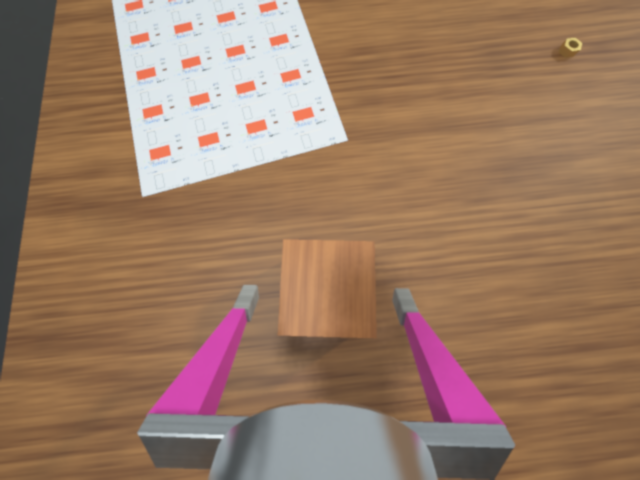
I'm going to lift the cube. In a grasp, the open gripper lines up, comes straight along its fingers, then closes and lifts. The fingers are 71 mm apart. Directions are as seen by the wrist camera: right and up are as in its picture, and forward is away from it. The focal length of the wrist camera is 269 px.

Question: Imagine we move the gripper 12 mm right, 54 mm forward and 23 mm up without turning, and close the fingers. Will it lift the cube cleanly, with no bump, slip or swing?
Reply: No.

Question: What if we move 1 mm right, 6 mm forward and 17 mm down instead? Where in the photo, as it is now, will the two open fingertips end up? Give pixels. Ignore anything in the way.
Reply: (262, 319) and (391, 323)

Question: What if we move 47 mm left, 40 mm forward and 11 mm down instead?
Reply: (203, 297) and (307, 299)
